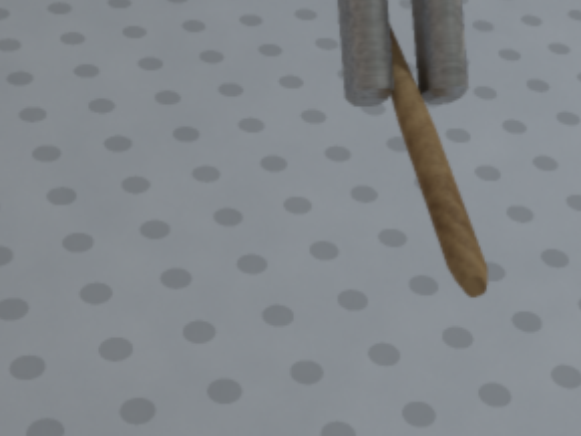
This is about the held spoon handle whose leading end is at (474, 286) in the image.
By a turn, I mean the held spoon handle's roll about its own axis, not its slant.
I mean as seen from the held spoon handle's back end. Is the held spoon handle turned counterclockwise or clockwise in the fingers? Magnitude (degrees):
31 degrees clockwise
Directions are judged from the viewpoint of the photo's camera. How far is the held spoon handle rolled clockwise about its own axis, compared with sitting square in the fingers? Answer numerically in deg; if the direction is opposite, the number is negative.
-31
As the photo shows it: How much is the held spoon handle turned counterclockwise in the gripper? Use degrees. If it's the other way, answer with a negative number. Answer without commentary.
31
